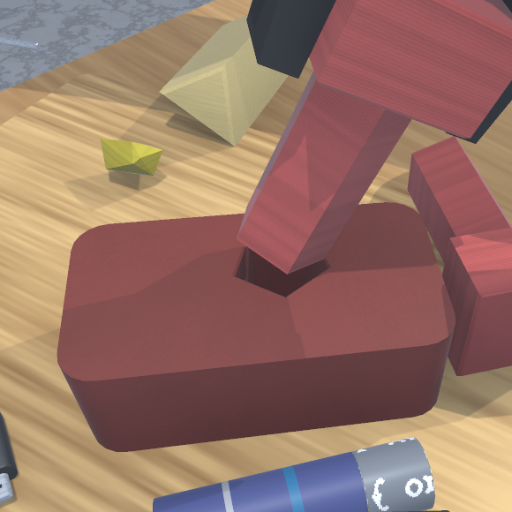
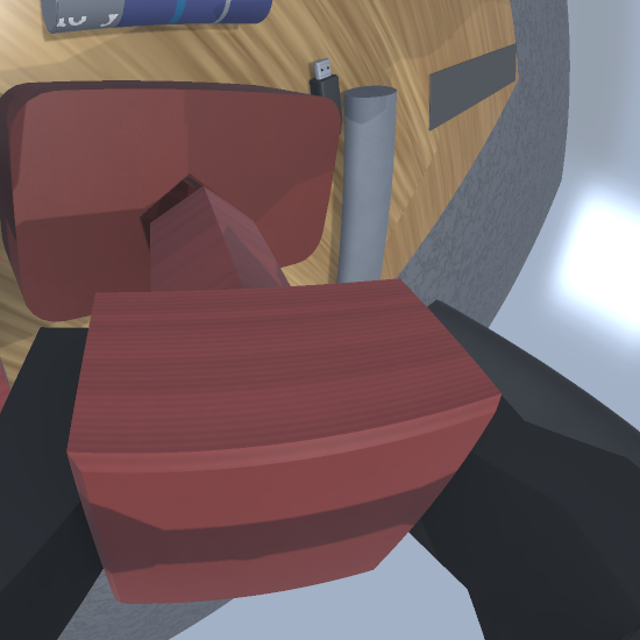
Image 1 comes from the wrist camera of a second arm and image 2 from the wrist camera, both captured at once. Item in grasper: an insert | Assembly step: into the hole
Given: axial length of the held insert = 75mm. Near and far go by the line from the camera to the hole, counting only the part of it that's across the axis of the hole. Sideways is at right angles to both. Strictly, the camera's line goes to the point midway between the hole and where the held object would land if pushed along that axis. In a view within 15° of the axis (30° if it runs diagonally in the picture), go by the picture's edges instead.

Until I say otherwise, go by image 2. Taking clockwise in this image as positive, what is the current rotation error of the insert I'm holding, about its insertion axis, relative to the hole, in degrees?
-3°
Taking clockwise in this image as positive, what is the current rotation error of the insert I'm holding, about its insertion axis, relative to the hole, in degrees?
-3°
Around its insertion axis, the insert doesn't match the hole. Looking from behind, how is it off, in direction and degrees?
Counter-clockwise by 3°
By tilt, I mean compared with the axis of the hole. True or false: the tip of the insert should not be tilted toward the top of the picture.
True
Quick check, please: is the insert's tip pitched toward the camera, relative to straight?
No
